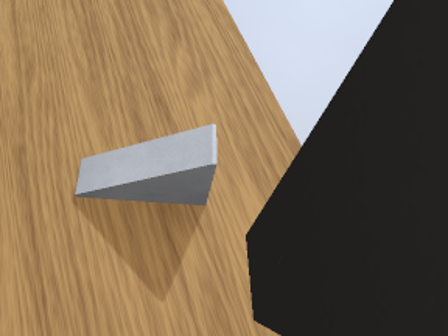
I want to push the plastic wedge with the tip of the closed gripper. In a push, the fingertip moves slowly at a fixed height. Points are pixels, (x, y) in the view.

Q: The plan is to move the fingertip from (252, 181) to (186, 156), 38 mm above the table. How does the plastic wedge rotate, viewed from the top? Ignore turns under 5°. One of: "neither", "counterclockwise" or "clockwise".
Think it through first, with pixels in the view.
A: In the view, it goes mostly left.
The center of mass is at (161, 170). Projected to the push's height, it's at (163, 148).
The push's line passes through the center of mass.
Pushing left, through the center of mass, slides it with almost no turn.
Answer: neither
